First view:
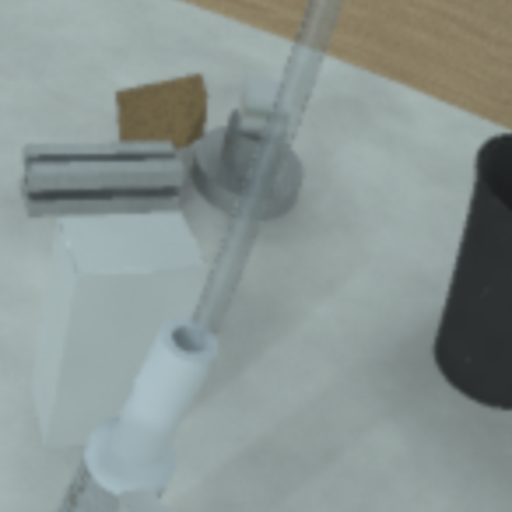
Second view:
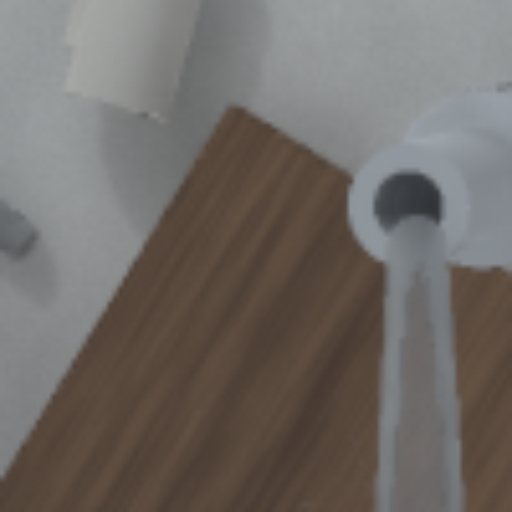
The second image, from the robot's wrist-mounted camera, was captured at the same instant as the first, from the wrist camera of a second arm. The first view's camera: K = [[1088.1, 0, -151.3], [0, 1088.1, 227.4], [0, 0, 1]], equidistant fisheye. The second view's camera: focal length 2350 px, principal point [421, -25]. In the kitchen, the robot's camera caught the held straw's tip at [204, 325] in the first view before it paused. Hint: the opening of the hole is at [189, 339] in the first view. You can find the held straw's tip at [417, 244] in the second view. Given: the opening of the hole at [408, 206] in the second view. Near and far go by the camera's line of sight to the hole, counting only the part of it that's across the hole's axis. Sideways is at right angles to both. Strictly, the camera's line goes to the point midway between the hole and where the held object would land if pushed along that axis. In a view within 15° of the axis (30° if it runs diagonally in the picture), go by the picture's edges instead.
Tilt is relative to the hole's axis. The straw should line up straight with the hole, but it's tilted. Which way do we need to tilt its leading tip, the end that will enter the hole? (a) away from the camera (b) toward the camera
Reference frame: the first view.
a

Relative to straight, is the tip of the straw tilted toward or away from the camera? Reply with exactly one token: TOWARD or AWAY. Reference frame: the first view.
TOWARD

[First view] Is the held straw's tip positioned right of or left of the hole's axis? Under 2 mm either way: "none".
none

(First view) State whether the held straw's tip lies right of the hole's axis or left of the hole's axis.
right

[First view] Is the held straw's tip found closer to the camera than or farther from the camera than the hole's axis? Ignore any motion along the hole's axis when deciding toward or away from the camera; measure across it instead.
farther

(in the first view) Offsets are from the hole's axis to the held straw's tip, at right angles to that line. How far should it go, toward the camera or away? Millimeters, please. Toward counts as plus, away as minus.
+3.3 mm

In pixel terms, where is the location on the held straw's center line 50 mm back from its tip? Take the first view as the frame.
[298, 80]

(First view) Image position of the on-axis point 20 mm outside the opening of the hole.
[225, 261]

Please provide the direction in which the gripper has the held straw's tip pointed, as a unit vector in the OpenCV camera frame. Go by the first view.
[-0.21, 0.88, 0.42]

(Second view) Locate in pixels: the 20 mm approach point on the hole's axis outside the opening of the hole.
[356, 225]

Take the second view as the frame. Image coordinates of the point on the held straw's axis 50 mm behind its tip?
[418, 411]

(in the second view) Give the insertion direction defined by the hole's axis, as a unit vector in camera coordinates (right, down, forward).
[0.22, 0.01, 0.98]

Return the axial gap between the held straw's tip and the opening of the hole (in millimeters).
2.1 mm

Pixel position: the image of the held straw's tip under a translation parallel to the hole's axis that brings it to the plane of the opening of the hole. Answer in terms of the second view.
[422, 242]

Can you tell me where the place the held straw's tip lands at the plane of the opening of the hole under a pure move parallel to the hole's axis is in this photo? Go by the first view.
[201, 333]

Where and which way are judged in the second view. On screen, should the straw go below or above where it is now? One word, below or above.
above

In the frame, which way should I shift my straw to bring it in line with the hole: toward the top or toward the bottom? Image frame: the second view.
top

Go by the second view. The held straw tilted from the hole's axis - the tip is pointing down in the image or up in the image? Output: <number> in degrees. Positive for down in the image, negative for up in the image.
-8

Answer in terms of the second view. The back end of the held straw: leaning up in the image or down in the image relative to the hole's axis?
down
